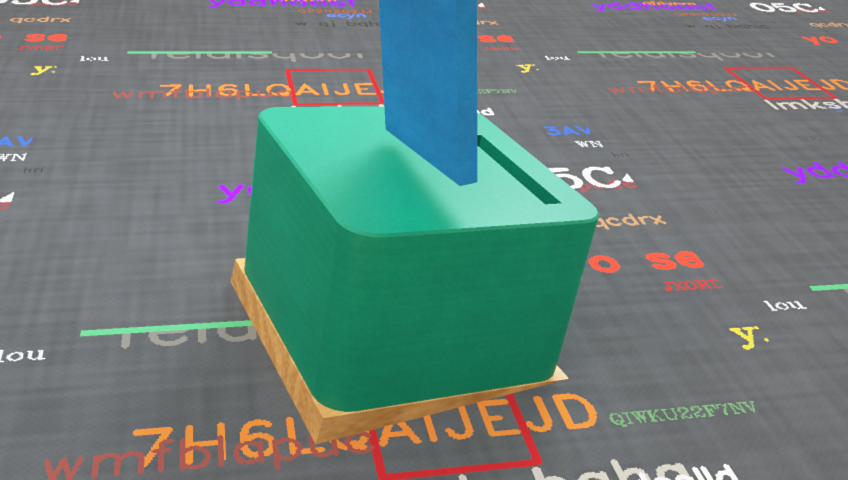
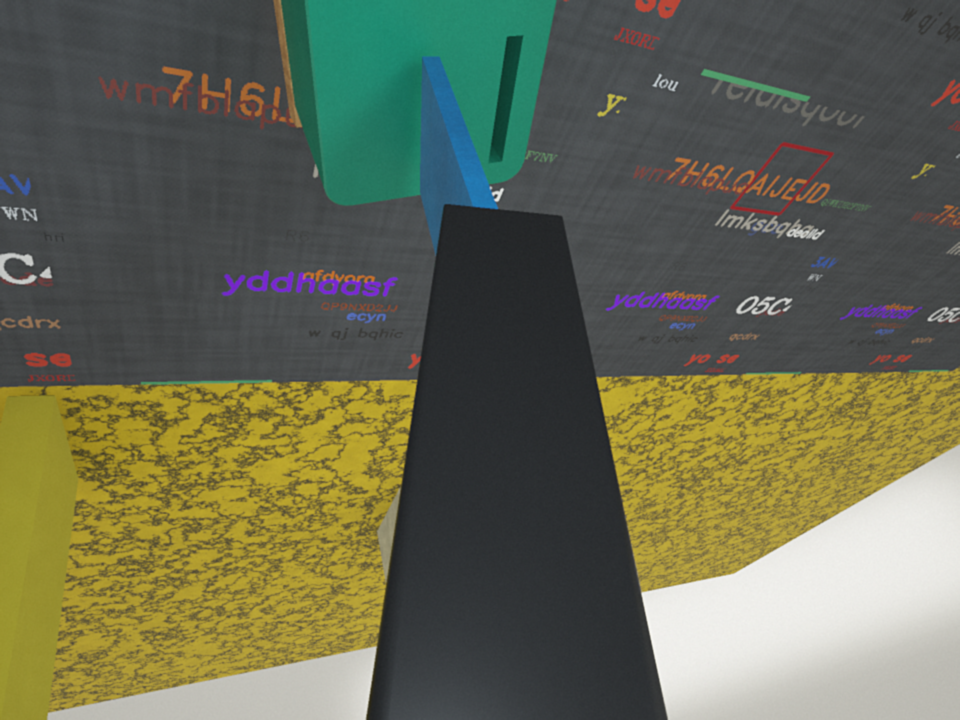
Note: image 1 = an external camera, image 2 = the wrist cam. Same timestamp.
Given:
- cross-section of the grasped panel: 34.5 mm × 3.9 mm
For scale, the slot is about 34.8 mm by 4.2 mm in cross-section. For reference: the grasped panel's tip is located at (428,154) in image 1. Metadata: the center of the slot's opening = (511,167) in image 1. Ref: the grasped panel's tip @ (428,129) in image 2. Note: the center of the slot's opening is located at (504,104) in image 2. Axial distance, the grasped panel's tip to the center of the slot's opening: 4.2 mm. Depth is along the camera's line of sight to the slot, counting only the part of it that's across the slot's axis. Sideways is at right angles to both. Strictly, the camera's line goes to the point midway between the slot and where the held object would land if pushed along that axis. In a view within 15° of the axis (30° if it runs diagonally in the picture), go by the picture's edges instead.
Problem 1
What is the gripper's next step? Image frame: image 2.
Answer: Tilt the grasped panel's rear end 5.3° right and 10.1° farther from the camera, pivoting on its tip. Shift the grasped panel 19 mm right and 11 mm farther from the camera. Then guide it straight in.
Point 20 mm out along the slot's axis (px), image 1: (531,78)
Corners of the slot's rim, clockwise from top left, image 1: (465,135), (481,134), (562,203), (544,204)
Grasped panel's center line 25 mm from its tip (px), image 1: (424,31)
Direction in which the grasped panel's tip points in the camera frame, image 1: [0.03, 0.89, 0.46]
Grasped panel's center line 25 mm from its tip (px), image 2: (446,186)
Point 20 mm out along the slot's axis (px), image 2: (536,150)
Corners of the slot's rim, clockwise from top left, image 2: (506,36), (523,35), (502,161), (488,163)
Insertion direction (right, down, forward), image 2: [-0.36, -0.76, 0.54]
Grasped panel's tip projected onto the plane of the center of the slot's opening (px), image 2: (423,119)
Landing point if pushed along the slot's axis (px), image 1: (424,173)
